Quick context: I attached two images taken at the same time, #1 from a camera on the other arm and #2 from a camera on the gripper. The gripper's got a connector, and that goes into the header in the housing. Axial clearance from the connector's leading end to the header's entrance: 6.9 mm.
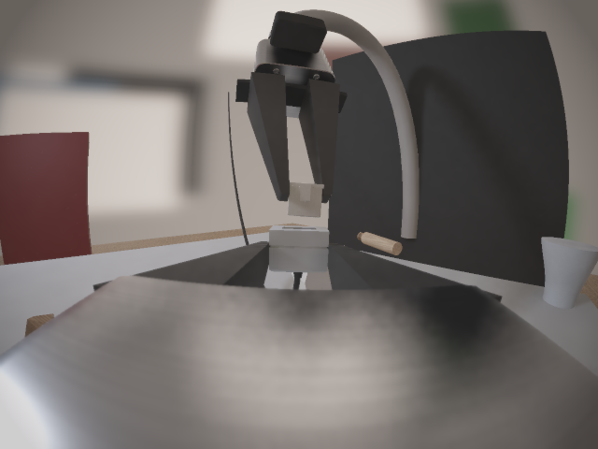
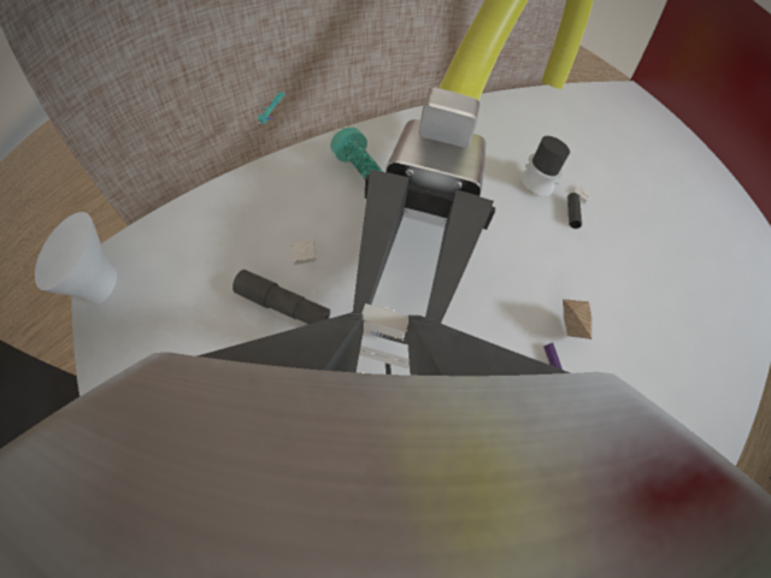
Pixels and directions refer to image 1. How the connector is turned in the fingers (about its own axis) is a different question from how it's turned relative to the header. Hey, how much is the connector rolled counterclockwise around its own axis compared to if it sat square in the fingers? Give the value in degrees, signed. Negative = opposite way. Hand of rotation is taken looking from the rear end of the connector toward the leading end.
-15
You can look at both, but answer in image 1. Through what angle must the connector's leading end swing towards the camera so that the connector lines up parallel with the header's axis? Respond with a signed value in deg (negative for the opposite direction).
-6
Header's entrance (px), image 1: (299, 228)
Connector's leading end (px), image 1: (303, 216)
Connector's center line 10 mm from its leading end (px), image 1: (305, 199)
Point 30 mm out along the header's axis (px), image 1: (300, 176)
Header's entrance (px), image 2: (390, 333)
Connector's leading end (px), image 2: (386, 327)
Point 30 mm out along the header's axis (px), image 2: (394, 312)
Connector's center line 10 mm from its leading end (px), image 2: (385, 322)
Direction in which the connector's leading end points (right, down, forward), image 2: [0.03, 0.35, 0.94]
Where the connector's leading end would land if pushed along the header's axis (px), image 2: (385, 332)
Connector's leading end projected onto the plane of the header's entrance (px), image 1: (303, 228)
